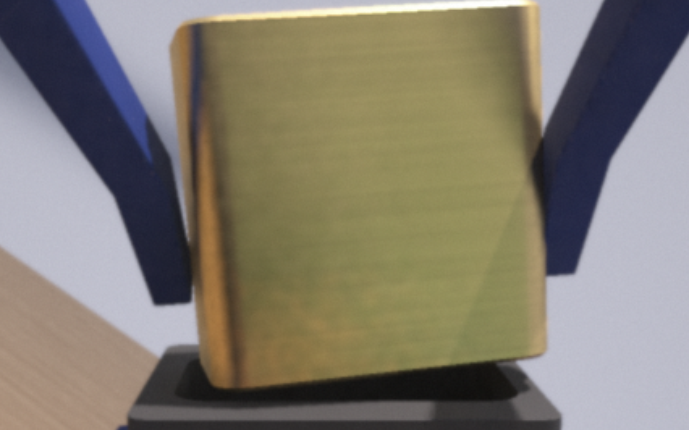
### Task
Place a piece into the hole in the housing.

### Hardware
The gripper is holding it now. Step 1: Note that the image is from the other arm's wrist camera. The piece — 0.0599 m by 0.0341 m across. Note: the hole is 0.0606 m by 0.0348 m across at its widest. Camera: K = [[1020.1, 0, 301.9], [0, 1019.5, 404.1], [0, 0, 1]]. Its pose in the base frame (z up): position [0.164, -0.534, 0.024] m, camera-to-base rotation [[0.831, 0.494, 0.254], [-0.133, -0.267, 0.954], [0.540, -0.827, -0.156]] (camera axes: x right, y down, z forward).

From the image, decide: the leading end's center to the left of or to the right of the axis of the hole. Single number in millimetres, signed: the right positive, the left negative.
+4.4
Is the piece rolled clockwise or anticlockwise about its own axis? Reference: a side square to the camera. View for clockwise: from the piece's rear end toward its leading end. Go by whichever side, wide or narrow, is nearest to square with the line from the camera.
anticlockwise
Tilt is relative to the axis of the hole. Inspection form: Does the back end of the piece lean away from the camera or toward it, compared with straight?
The back end leans 2° away from the camera.
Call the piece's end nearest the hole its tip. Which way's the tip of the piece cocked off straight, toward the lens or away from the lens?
Toward
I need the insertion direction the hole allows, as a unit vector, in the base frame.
[0.54, 0.00, -0.84]
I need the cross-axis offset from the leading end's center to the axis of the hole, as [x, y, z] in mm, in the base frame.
[-3.5, 1.8, -2.3]
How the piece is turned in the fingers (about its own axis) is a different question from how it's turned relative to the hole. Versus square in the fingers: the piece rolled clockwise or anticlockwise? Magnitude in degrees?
11 degrees anticlockwise
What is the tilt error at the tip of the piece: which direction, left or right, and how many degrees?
Right, 5°
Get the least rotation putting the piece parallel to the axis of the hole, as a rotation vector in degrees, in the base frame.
[3, 4, 2]
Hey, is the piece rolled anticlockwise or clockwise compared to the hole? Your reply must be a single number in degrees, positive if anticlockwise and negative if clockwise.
+11
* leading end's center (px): (367, 359)
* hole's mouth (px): (343, 376)
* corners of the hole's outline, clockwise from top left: (191, 355), (489, 355), (525, 401), (169, 401)
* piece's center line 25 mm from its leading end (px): (359, 222)
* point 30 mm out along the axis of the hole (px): (345, 213)
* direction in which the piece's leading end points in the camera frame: [0.08, 0.97, 0.22]
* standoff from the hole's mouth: 3.6 mm
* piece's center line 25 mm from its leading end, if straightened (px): (370, 222)
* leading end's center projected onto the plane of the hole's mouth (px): (367, 378)
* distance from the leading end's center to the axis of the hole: 4.5 mm
